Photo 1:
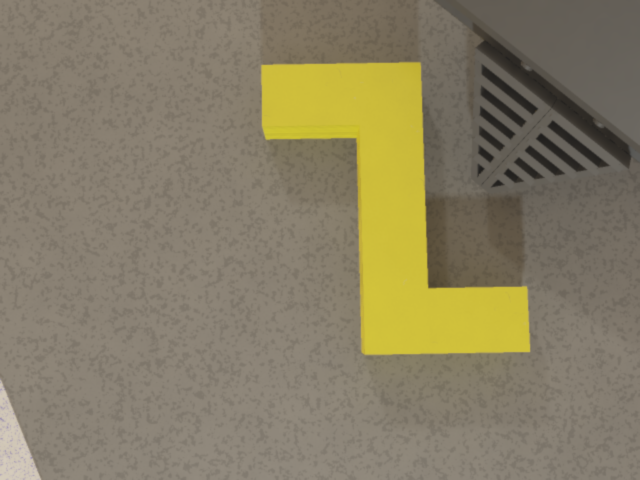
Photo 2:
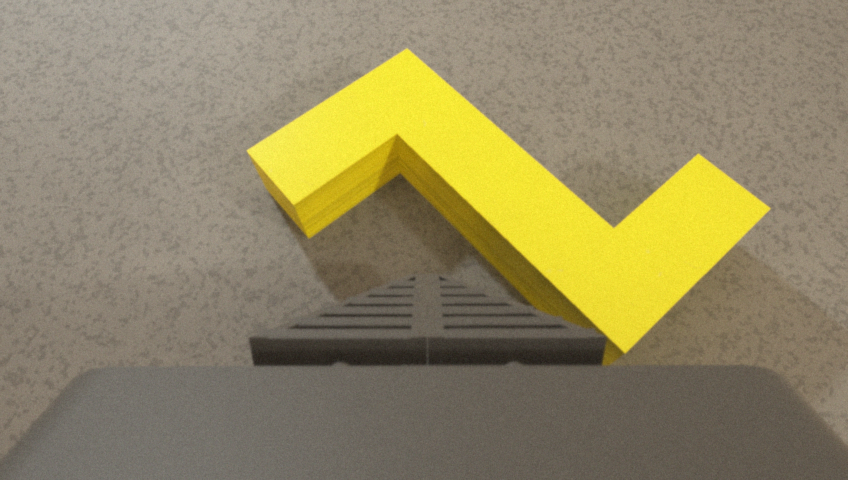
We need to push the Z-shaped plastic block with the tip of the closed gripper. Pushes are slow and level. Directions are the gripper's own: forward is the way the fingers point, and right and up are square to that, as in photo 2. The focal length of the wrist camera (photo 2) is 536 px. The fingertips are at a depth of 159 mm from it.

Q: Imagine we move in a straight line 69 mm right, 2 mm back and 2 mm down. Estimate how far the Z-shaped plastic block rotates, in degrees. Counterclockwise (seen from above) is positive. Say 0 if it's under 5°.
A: 17

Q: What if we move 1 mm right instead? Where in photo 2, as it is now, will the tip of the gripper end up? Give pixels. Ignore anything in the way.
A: (430, 299)
